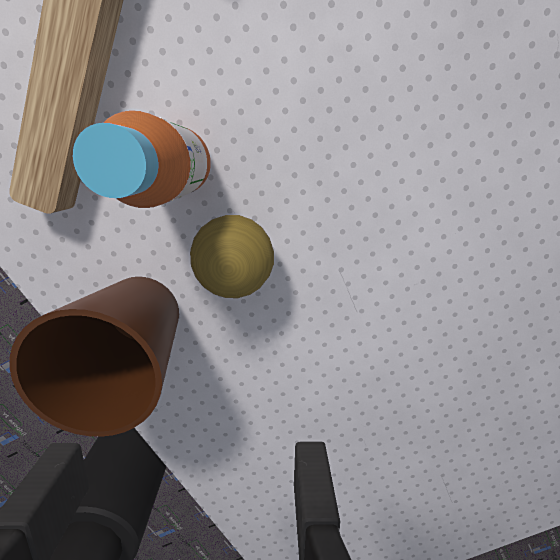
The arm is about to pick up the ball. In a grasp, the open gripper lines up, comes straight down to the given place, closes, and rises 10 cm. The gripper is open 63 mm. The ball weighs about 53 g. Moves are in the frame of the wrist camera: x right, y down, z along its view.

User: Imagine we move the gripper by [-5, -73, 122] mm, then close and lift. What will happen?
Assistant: It's held firmly, and lifts cleanly.
